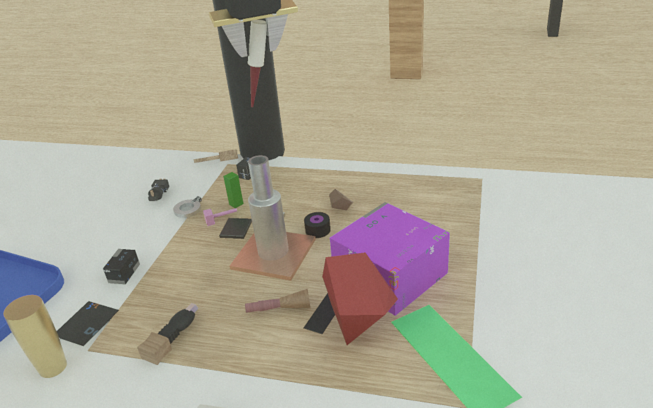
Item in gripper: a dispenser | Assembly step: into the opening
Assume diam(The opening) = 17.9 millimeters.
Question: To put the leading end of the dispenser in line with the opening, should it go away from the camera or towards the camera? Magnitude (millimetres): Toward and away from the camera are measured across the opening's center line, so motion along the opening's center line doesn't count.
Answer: Hard to tell from this view: somewhere between 10.0 mm towards and 1.0 mm away. I'd look again from closer, or from another side.

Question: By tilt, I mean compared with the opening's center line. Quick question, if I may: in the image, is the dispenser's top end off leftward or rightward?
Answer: It is off 13° rightward.

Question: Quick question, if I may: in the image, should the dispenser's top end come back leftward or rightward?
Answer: It should come back 13° leftward.

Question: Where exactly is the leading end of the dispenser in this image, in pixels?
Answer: x=252, y=106

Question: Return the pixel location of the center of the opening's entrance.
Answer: x=258, y=160

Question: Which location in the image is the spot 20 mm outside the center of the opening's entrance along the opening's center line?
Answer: x=255, y=145

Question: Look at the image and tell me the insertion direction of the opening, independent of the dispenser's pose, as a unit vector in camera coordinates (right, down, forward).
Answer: [0.08, 0.83, 0.55]

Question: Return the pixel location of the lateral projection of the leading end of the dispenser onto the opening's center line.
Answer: x=249, y=108
